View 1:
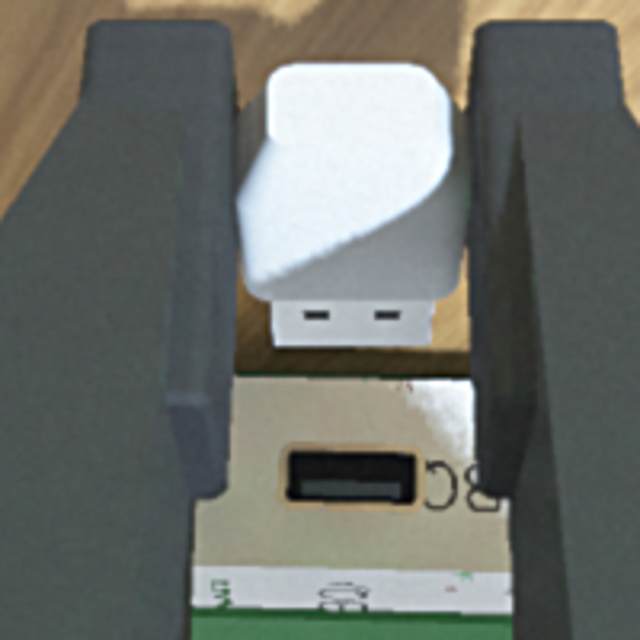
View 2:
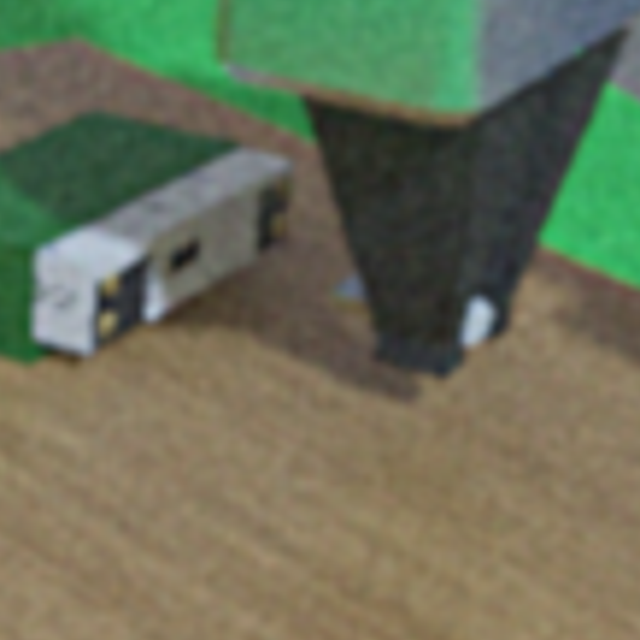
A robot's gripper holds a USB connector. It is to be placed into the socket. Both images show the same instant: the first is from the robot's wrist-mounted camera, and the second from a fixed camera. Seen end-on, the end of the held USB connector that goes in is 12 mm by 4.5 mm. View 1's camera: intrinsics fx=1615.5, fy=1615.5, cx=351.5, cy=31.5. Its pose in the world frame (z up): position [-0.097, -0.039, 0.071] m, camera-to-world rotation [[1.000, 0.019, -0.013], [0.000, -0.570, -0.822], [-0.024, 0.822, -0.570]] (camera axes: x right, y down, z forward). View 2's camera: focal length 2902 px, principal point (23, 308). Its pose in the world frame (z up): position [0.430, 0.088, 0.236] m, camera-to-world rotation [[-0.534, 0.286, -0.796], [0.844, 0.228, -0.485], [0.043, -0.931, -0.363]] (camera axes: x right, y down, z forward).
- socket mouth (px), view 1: (351, 477)
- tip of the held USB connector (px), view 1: (351, 319)
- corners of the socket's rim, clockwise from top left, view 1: (287, 449), (417, 452), (416, 505), (284, 502)
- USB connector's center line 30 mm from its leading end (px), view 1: (351, 116)
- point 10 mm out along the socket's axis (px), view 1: (351, 440)
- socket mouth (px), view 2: (184, 256)
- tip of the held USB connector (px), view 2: (343, 291)
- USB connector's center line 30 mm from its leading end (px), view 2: (473, 324)
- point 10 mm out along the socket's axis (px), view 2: (224, 266)
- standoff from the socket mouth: 39 mm
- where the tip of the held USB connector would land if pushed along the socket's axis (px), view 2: (184, 251)
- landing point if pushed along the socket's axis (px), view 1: (351, 488)

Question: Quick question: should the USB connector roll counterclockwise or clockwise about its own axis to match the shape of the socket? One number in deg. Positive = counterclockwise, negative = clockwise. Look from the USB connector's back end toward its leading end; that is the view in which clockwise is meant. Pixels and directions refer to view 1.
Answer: -1

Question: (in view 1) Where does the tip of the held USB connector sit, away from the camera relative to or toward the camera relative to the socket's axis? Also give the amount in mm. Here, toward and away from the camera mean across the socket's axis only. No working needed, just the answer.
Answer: toward, 1 mm

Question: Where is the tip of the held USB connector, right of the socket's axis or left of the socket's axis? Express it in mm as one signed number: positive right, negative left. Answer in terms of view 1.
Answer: 0

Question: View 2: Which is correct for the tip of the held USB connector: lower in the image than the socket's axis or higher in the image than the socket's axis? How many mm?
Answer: higher, 1 mm

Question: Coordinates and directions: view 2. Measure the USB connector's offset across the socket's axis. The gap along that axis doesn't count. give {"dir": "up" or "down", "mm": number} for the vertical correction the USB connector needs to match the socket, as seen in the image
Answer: {"dir": "down", "mm": 1}
